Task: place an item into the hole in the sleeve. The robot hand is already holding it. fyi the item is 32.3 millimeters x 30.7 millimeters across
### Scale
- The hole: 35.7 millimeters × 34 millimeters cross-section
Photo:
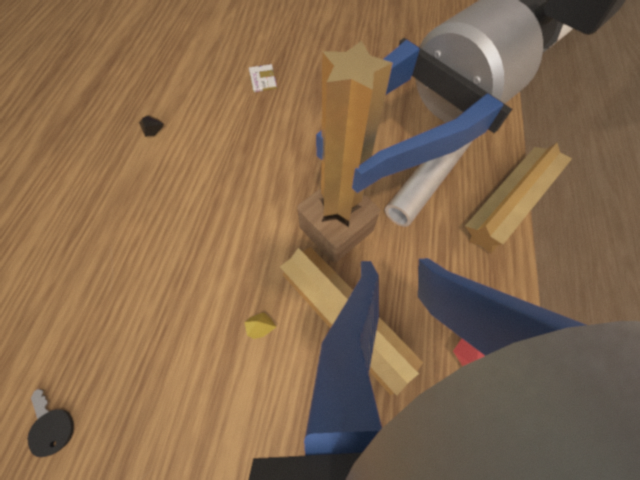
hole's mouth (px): [338, 208]
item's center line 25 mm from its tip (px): [341, 184]
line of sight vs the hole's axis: 30°
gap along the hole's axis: 7.0 mm
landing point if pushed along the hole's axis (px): [339, 207]
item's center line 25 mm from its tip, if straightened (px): [341, 184]

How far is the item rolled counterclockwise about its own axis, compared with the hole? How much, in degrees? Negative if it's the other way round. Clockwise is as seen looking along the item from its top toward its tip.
0
